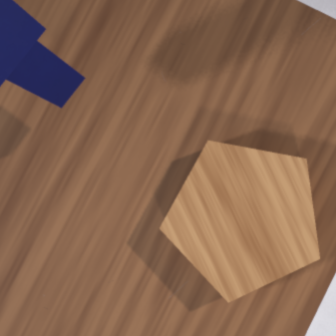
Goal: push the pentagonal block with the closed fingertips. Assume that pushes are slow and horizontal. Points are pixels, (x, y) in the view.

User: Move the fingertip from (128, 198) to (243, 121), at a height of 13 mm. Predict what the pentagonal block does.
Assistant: It slides, and turns clockwise by about 20° (seen from above).

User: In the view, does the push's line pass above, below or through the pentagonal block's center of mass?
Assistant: Above it

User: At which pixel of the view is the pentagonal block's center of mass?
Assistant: (244, 216)
